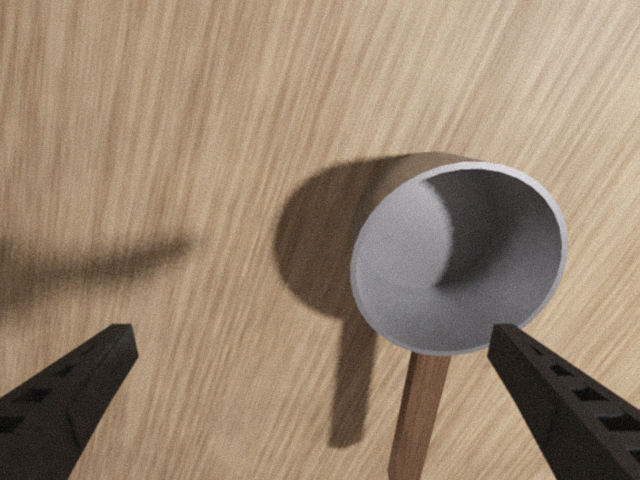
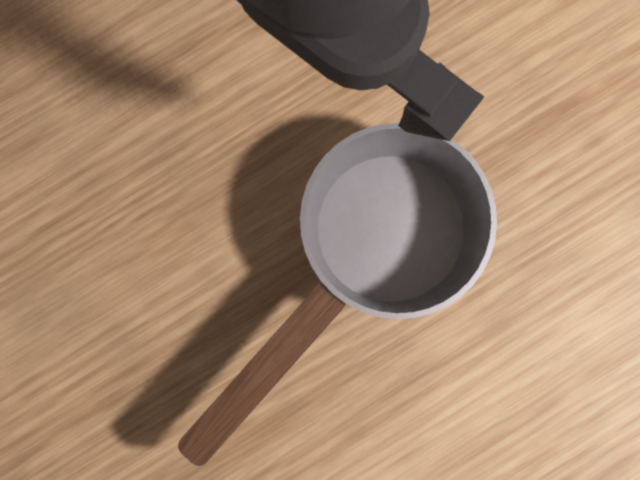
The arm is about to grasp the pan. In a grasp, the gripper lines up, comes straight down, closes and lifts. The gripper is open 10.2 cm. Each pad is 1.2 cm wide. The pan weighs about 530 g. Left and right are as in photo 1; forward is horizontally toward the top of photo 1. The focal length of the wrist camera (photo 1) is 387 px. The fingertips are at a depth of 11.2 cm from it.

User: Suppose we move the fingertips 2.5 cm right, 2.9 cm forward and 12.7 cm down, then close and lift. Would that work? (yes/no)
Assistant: no

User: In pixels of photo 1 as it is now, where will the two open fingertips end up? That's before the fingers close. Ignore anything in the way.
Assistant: [266, 154] and [448, 155]

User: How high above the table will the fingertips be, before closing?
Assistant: 4.8 cm
